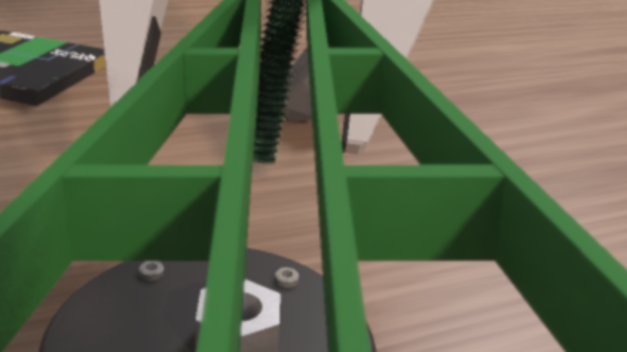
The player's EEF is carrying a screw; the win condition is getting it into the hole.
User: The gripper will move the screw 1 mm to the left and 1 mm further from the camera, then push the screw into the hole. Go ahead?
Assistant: Not yet. Tilt the screw's upper end 10.0 degrees to the left and 17.6 degrees nearer to the camera, pivoting on its tip. Then make that move, and push it straight in.
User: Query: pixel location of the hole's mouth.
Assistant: (239, 306)
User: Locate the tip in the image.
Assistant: (252, 158)
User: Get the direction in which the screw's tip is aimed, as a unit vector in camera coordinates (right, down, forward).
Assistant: [-0.22, 0.97, -0.03]
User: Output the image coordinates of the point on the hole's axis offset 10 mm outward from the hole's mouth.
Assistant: (241, 257)
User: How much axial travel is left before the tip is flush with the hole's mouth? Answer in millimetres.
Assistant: 30 mm
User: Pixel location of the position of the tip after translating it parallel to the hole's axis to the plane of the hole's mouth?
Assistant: (245, 310)
